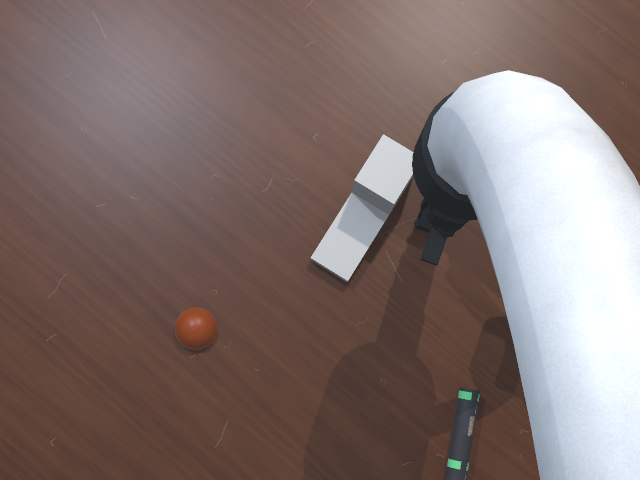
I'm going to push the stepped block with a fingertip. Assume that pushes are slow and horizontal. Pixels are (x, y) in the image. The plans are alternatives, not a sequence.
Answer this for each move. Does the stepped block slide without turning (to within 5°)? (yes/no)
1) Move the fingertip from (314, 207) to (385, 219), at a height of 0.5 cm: no
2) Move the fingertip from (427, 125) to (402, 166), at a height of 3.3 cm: yes
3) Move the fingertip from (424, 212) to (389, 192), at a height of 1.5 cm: no
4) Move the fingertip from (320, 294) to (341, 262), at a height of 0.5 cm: yes
